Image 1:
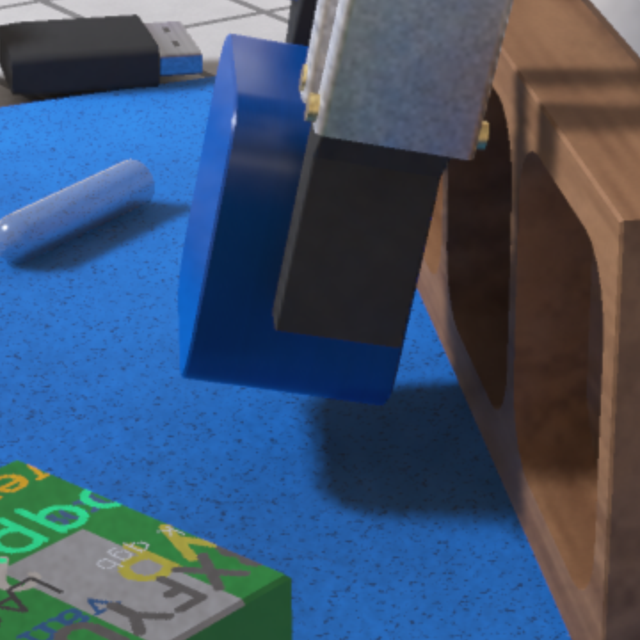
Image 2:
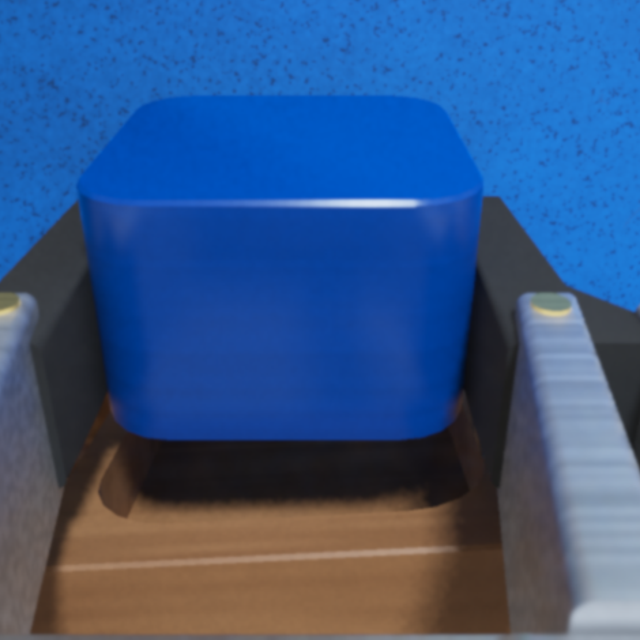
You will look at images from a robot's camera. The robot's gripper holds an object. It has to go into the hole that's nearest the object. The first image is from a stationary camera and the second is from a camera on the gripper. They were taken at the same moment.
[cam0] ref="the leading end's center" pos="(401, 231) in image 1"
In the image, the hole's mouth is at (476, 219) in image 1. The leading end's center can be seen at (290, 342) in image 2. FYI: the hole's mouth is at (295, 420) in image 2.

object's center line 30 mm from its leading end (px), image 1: (234, 205)
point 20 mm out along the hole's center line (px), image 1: (366, 225)
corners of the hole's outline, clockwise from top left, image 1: (450, 21), (514, 118), (505, 435), (445, 304)
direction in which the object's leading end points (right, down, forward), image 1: [0.96, 0.16, 0.23]
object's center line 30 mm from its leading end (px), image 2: (287, 171)
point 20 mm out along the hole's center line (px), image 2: (286, 308)
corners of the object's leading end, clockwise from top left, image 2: (164, 272), (426, 272), (472, 442), (94, 442)
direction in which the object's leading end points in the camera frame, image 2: [0.00, 0.89, 0.45]
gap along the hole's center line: 13.6 mm
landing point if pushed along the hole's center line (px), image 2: (296, 416)
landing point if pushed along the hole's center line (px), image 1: (476, 227)

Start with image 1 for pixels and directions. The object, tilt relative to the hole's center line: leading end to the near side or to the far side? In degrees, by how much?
far side, 1 deg

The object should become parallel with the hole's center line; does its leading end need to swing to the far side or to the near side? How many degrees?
near side, 1 deg

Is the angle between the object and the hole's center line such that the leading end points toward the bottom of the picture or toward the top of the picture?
down

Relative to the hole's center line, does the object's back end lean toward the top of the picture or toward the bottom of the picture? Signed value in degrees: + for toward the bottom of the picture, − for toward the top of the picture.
-12

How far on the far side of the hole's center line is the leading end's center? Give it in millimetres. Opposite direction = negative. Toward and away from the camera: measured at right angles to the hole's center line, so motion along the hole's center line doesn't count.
+0.7

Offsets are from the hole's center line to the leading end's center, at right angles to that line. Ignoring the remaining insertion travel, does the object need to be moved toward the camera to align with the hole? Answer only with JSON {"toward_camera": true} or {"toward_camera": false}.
{"toward_camera": true}
